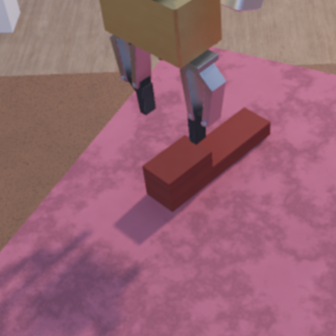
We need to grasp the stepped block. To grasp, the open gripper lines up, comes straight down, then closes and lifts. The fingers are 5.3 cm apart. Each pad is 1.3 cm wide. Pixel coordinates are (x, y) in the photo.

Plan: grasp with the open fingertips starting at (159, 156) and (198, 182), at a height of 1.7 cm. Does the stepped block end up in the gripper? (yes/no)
yes
